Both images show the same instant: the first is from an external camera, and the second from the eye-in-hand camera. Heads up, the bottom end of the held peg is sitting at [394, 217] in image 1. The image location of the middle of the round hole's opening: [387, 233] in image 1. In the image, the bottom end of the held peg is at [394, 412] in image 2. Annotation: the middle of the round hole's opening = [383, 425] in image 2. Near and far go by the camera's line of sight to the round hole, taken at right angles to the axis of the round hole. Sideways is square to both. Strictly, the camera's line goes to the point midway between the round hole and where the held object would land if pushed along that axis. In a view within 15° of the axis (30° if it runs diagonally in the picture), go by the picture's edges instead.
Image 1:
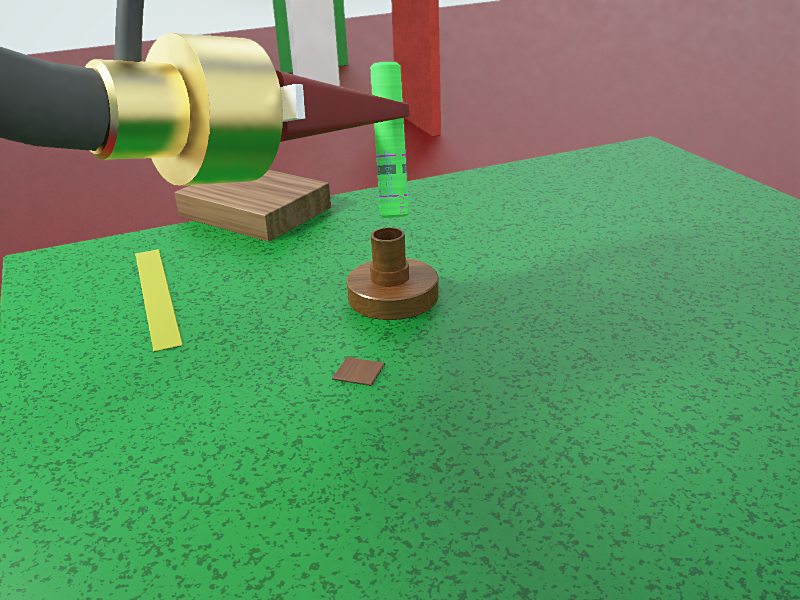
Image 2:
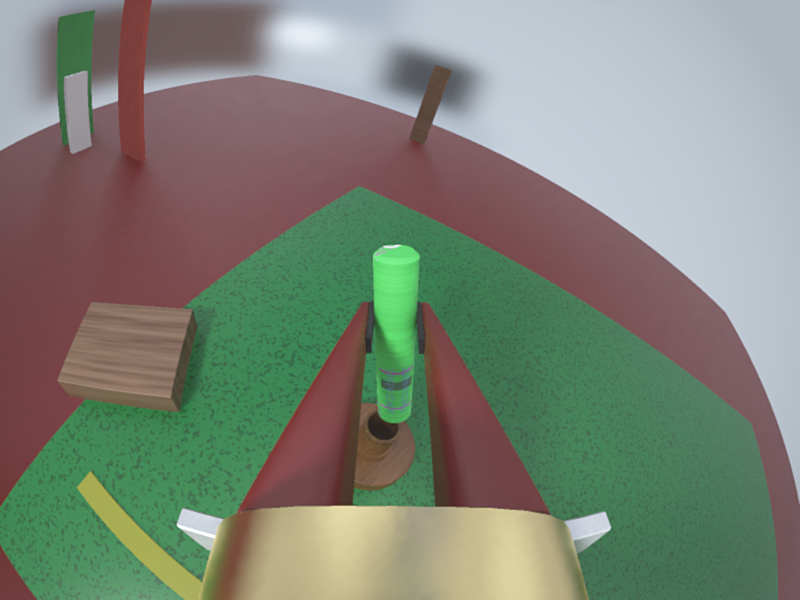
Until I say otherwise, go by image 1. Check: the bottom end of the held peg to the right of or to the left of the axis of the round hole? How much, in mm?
right, 6 mm
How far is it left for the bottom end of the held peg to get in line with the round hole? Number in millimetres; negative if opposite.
6
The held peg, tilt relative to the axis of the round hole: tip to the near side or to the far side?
near side
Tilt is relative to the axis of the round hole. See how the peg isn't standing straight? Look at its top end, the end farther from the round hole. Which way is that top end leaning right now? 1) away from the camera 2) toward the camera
1
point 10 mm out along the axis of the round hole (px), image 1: [386, 221]
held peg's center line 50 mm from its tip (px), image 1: [390, 145]
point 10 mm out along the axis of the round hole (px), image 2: [387, 419]
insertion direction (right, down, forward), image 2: [-0.29, 0.67, 0.68]
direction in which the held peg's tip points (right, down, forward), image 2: [-0.02, 0.85, 0.53]
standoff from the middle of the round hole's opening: 13 mm
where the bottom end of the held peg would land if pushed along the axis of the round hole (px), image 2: [389, 420]
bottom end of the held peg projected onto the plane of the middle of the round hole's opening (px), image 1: [395, 233]
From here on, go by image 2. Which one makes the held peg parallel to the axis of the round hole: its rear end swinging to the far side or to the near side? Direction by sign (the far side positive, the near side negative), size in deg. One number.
-5
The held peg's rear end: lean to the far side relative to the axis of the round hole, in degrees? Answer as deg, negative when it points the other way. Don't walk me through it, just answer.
5
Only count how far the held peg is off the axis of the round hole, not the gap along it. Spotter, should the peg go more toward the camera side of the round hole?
Yes
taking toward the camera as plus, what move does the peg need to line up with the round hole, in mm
+5 mm
